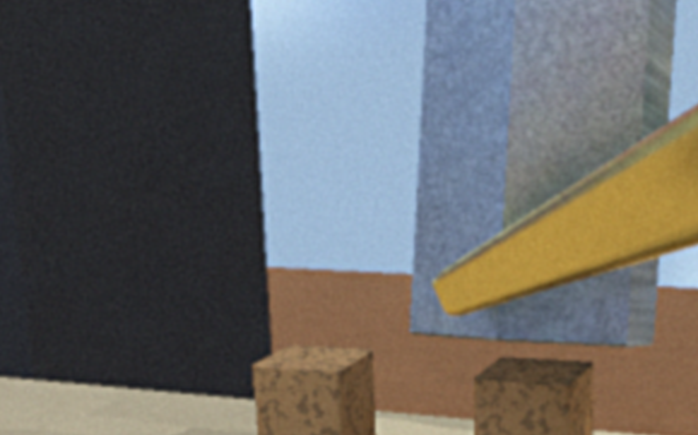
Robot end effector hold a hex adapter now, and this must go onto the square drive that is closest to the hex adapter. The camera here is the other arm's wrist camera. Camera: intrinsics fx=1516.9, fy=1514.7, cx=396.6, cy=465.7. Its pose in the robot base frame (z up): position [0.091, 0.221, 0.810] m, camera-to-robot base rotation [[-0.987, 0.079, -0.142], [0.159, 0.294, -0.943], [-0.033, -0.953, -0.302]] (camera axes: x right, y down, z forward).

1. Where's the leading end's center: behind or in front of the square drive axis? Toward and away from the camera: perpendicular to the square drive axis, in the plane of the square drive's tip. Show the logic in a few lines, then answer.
Leading end at [533, 340], square drive at [534, 370]
Gap along the axis ≈ 3.7 mm
Pushed straight on, it lands at [533, 378]
Its miss has a component of 8.1 px toward the viewer
Scale that way ≈ 2.61 px/mm
Offset = 8.1 / 2.61 = 3.1 mm
Answer: In front

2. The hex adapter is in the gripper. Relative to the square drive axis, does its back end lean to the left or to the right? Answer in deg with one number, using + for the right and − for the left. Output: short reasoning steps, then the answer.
Leading end at [533, 340]
20 mm back along its center line: [546, 121]
If it were straight, that would be at [531, 120]
The difference has a component of 14.7 px to the right
At about 11.14 px/mm, that's 14.7 / 11.14 = 1.3 mm
Its back end leans asin(1.3 / 20) = 4° that way, so its leading end points to the left
Answer: 4

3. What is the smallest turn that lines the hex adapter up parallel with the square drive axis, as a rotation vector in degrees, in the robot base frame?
[-10, 6, 0]

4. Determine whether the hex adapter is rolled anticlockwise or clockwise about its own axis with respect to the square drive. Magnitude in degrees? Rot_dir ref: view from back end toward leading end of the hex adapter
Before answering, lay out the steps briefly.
Across its leading end, its midline runs from [430, 334] to [640, 346]
Matched to the square drive, that would run from [430, 334] to [640, 346]
So it's rolled about 0°
Answer: 0°

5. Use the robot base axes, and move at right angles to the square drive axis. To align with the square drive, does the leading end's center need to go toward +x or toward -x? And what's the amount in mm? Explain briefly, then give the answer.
Move to the right ≈ 0.1 mm, along [-0.97, 0.24, 0.00]
Move away from the viewer ≈ 3.1 mm, along [-0.24, -0.97, 0.00]
x: 0.1 × -0.97 + 3.1 × -0.24 = -0.8 mm
Answer: 0.8 mm -x

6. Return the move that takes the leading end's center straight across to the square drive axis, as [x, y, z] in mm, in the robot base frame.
[-0.8, -3.0, 0.0]

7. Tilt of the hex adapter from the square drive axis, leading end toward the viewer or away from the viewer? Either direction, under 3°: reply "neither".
Toward

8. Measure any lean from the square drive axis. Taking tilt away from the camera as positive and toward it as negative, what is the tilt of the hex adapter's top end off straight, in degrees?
+12°
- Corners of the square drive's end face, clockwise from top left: [471, 379], [501, 356], [594, 361], [569, 385]
